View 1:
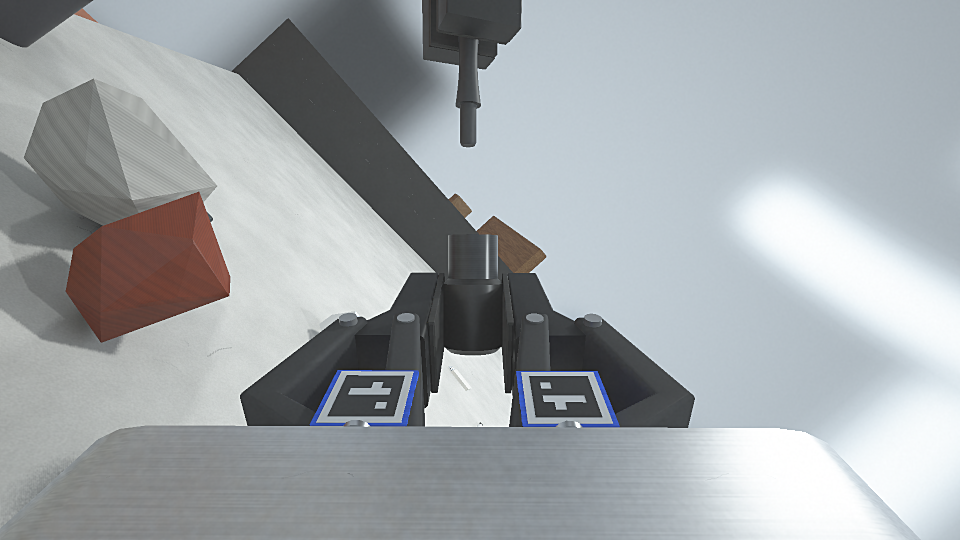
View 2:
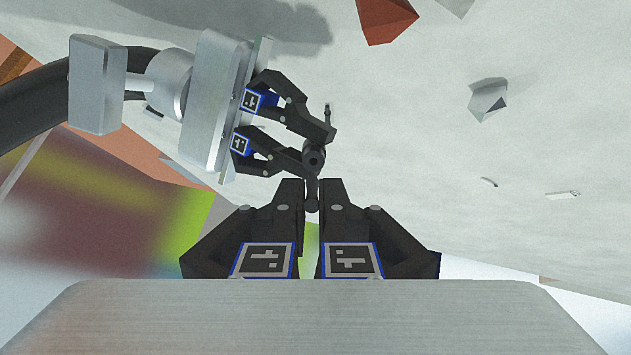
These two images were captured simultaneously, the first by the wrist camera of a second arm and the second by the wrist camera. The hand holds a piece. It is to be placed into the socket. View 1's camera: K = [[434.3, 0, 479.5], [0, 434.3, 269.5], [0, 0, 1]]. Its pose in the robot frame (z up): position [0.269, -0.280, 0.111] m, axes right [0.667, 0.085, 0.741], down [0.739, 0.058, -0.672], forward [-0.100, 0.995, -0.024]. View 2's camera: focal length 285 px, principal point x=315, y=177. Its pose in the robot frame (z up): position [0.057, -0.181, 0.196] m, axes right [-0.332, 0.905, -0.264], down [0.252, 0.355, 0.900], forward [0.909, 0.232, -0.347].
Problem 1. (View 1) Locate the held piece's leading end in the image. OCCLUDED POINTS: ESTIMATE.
x=468, y=145

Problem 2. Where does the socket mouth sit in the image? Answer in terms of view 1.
x=473, y=235

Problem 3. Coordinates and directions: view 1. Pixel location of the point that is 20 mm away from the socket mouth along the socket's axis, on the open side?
x=473, y=174

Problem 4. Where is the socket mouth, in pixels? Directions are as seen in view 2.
x=313, y=161

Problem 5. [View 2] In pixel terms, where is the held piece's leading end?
x=312, y=174

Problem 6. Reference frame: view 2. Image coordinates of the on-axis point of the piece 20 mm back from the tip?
x=312, y=188

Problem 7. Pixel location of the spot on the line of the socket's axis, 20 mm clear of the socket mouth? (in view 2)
x=313, y=171

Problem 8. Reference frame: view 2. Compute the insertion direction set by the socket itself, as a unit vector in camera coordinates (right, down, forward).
[0.01, -0.39, 0.92]

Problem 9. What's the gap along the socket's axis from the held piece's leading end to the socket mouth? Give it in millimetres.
29.4 mm

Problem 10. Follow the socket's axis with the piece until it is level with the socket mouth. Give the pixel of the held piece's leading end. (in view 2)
x=313, y=159

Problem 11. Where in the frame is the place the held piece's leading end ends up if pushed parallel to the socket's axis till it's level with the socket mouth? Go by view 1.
x=467, y=235

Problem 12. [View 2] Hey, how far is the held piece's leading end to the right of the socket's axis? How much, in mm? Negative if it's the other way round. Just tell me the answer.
0.0

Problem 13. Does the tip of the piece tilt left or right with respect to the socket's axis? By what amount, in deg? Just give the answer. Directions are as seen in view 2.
0°

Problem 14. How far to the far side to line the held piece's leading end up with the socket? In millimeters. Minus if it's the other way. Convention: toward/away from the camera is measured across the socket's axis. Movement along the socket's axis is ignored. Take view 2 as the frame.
1.8
